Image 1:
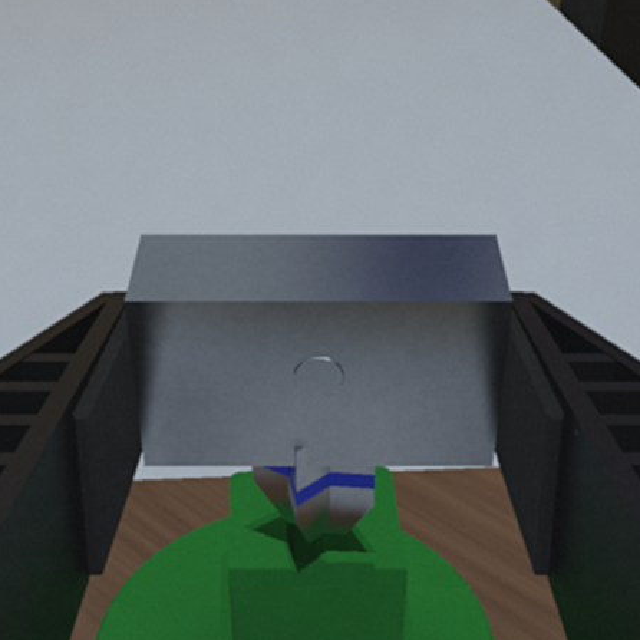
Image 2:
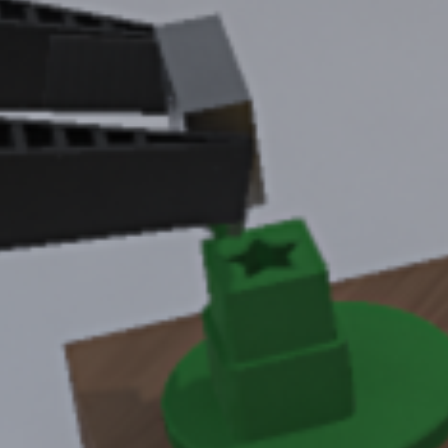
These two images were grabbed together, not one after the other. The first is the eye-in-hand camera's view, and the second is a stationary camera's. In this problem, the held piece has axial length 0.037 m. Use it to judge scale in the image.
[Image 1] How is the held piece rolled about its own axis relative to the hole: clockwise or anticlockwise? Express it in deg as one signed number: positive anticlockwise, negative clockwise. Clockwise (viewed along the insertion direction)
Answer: -3

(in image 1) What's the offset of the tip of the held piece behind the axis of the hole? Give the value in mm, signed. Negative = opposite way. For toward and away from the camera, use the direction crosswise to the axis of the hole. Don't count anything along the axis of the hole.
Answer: -6.5

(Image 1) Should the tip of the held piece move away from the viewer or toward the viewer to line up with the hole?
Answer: away

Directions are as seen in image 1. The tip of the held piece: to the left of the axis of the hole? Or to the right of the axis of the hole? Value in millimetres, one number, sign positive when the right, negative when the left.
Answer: 0.5

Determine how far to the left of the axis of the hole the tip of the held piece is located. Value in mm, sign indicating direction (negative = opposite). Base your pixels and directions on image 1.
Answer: -0.5
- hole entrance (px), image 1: (314,523)
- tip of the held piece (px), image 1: (318,520)
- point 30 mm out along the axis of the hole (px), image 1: (313,338)
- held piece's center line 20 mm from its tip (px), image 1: (318,393)
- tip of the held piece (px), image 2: (226,230)
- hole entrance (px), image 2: (263,254)
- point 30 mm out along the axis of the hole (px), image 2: (243,119)
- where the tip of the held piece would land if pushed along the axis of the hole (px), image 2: (231,262)
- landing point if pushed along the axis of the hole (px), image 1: (318,560)

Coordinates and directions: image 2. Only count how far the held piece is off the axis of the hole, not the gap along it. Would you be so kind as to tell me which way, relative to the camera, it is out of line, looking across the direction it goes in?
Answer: Toward the camera

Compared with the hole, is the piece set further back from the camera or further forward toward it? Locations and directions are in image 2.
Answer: Further forward
